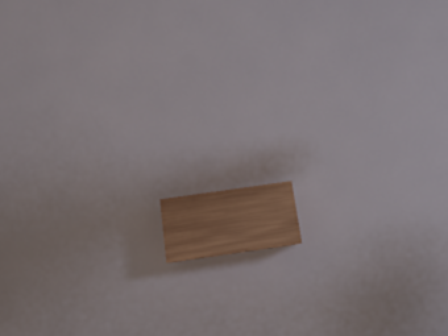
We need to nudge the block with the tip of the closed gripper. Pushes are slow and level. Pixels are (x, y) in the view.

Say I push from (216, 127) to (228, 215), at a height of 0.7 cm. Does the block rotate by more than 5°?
No.
